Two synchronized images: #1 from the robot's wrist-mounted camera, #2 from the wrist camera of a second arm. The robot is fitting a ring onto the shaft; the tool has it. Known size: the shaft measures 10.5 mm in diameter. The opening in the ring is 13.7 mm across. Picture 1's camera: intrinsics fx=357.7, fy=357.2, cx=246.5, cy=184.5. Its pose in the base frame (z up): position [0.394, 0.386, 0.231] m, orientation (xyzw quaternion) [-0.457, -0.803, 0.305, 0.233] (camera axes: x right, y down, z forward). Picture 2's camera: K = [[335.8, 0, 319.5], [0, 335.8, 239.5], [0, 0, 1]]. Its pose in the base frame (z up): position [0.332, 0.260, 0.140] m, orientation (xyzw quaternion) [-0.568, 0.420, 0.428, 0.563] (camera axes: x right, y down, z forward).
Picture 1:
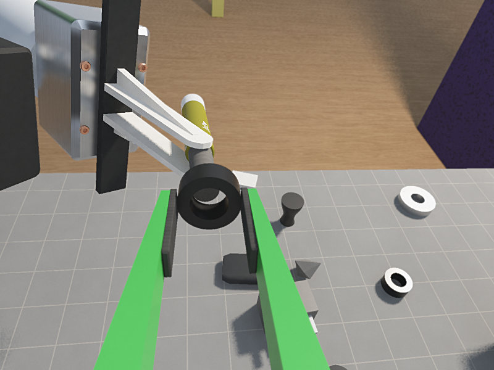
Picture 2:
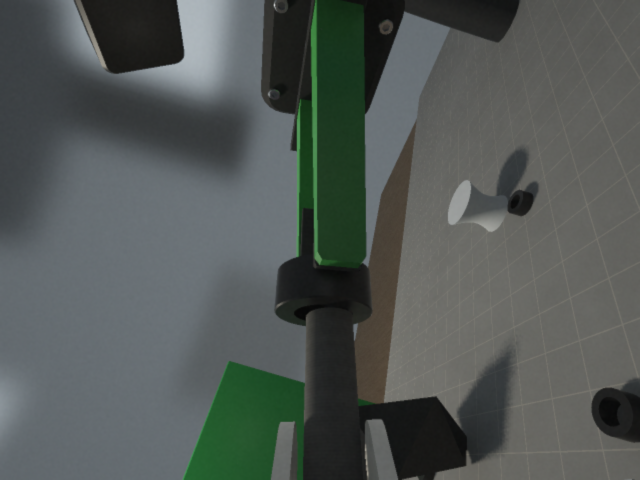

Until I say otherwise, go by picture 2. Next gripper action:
Tilt the ring's back end 5.6 degrees farther from the camera, pivoting on its leading end. Shift the ring 1 mm right. Then guide it straight on.
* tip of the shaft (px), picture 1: (205, 190)
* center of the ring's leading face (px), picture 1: (209, 189)
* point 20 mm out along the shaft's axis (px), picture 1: (210, 223)
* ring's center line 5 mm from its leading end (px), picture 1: (209, 196)
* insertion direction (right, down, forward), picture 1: [-0.18, -0.53, 0.83]
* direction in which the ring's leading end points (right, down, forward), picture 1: [-0.08, -0.53, 0.84]
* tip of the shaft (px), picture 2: (329, 317)
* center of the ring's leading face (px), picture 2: (323, 314)
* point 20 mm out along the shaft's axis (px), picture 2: (327, 244)
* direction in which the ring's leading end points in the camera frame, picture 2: [-0.01, 0.86, -0.50]
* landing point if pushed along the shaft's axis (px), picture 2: (323, 319)
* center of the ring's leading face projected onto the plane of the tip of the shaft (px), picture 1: (209, 187)

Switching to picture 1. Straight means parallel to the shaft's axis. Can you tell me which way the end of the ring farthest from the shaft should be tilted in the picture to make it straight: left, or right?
Right
